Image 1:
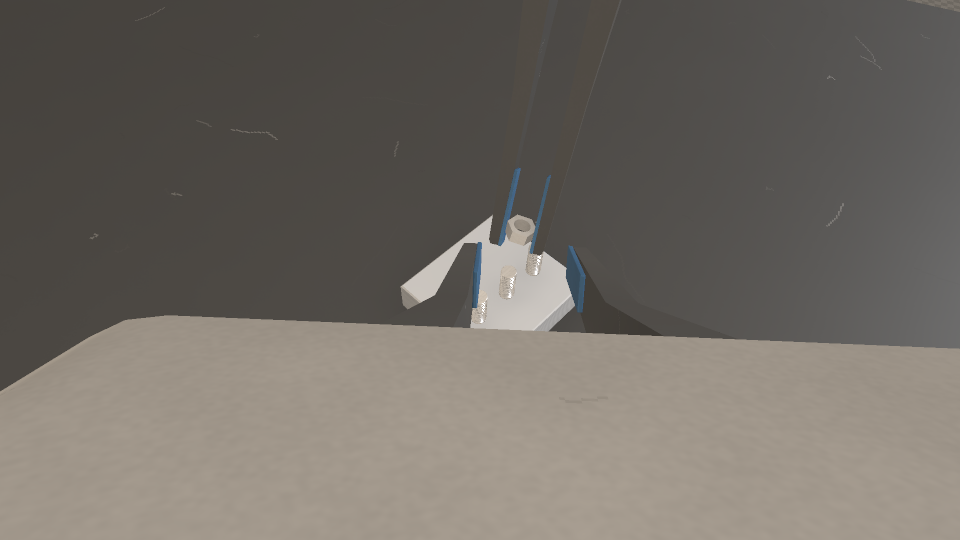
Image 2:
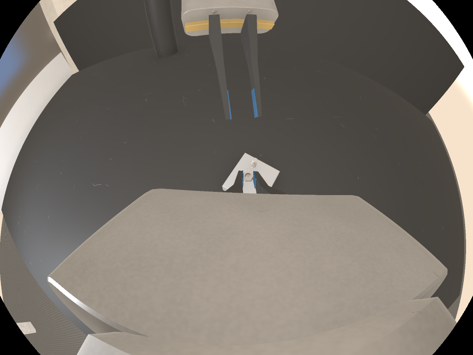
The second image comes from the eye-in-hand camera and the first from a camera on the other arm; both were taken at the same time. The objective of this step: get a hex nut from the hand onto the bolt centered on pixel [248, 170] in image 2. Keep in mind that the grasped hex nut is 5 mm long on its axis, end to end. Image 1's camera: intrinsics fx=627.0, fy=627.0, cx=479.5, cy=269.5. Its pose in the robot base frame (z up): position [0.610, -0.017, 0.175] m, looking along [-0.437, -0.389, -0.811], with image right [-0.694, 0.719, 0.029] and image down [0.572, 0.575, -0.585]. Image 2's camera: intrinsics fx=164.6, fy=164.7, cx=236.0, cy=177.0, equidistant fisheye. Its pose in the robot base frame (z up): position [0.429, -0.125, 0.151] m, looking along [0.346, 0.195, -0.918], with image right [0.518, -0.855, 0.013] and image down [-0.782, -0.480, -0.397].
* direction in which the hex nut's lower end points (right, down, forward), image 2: [0.16, 0.27, 0.95]
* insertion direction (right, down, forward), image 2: [-0.01, 0.40, 0.92]
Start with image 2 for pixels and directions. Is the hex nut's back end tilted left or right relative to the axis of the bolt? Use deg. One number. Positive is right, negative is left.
-8
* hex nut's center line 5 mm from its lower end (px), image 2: (248, 175)
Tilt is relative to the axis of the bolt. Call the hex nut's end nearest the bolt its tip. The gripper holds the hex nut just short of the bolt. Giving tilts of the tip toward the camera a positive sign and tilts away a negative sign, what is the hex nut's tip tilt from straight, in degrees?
-10°
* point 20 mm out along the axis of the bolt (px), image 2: (249, 161)
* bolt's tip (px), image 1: (508, 271)
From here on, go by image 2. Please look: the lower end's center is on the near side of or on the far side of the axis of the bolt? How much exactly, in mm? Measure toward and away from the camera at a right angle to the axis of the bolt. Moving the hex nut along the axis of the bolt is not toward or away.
near side, 11.4 mm
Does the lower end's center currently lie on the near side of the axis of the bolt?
yes
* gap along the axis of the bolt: 7.4 mm
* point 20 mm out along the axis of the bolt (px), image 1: (512, 236)
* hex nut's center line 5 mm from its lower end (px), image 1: (522, 225)
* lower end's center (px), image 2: (248, 177)
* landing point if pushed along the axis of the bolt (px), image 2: (247, 179)
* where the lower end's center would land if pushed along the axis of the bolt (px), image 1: (516, 247)
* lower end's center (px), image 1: (518, 235)
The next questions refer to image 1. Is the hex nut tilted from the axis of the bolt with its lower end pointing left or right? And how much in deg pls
left, 11 degrees
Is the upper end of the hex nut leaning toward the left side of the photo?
No
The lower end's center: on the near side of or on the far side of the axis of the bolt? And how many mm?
far side, 11.3 mm
